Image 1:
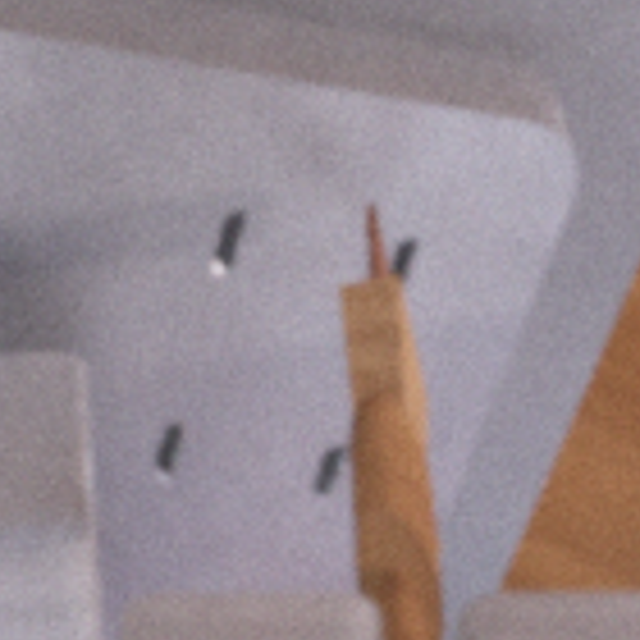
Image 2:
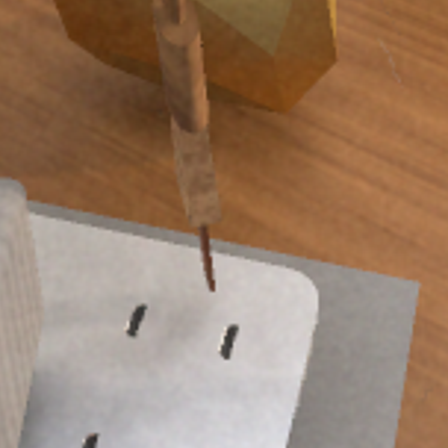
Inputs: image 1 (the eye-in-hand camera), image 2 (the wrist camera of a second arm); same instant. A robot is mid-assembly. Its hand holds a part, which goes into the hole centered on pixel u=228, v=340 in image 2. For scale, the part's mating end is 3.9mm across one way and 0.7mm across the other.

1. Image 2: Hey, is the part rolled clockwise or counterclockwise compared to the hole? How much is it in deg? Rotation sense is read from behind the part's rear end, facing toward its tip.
27 degrees counterclockwise
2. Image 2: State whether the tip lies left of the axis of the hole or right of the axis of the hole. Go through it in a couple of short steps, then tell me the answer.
Tip at (209, 282), hole at (228, 340)
Gap along the axis ≈ 3.2 mm
Pushed straight in, it lands at (209, 299)
Its miss has a component of 19.6 px left
Scale that way ≈ 8.87 px/mm
Offset = 19.6 / 8.87 = 2.2 mm
So: left
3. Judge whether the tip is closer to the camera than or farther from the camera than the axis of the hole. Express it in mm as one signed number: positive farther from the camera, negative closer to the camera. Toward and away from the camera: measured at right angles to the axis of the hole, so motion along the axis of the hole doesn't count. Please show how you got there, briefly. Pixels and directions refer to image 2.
Image 2: tip at (209, 282), hole at (228, 340)
Image 1: tip at (375, 225), hole at (400, 268)
Let g be the gap along the axis, d the offset away from image 2's camera, and s the offset to the right in image 2
s ≈ -2.2 mm
In image 2 it looks 6.4 mm out along the axis: 0.54 g + 0.84 d + 0.01 s = 6.4
In image 1 it looks -2.7 mm out along the axis: 0.61 g - 0.77 d + 0.18 s = -2.7
Solving: g = 3.2 mm, d = 5.6 mm
So: 5.6
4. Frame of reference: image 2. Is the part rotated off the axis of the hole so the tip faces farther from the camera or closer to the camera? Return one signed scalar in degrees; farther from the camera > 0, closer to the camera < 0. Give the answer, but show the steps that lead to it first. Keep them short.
If it were straight, the part would be seen about 36° from end-on
It's seen about 43° from end-on
Its rear end leans 43 - 36 = 7° farther from the camera, so its tip points closer to the camera
So: -7
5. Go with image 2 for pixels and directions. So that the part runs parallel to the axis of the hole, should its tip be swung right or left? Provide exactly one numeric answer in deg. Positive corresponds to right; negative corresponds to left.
-5
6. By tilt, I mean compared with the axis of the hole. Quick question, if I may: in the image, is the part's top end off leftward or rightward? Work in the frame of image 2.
It is off 5° leftward.
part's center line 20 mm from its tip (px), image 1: (388, 414)
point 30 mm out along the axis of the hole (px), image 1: (476, 612)
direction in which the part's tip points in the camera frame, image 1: [0.00, -0.61, 0.79]
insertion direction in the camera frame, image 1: [-0.09, -0.69, 0.71]
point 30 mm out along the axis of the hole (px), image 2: (234, 158)
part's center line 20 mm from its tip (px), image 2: (192, 146)
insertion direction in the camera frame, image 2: [-0.02, 0.66, 0.75]
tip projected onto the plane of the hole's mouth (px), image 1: (368, 194)
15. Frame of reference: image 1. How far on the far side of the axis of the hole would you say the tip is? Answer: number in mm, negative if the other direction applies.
-5.9
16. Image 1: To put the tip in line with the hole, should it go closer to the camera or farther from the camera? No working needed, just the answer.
farther
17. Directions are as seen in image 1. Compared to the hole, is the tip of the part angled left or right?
Right.
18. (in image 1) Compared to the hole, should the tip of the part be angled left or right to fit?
Left.
